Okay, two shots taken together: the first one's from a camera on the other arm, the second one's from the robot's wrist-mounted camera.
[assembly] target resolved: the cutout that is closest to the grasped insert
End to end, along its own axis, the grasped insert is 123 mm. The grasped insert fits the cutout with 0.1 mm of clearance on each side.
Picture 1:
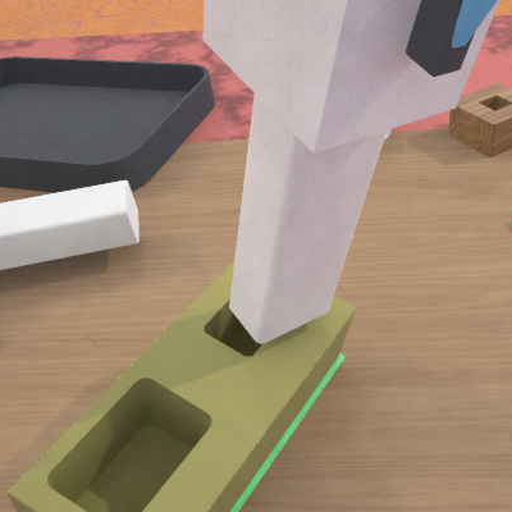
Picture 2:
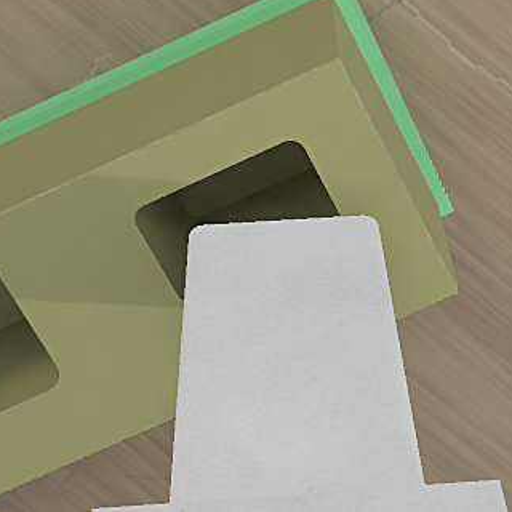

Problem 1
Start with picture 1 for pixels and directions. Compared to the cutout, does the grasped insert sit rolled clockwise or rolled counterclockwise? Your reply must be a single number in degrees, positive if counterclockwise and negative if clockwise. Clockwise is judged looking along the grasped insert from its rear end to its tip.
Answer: -23
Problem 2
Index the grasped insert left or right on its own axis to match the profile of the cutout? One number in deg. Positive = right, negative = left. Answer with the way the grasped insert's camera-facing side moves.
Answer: 23
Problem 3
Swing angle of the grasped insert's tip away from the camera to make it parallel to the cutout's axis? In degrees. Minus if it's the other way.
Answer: 1
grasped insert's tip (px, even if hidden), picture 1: [279, 308]
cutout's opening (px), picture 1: [250, 315]
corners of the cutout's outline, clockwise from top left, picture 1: [251, 275], [297, 302], [250, 359], [200, 330]
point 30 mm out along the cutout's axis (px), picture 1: [259, 256]
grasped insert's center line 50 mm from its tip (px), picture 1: [304, 196]
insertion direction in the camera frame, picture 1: [-0.20, 0.57, 0.80]
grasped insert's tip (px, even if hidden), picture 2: [286, 272]
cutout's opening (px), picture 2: [240, 222]
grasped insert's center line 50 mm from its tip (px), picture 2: [295, 456]
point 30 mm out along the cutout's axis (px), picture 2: [237, 316]
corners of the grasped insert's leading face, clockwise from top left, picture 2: [191, 227], [374, 216], [377, 316], [199, 328]
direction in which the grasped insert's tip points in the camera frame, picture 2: [-0.08, -0.35, 0.93]
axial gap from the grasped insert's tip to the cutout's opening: 6.5 mm
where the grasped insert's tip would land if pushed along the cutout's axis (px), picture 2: [285, 253]
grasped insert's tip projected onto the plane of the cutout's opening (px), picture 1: [277, 320]
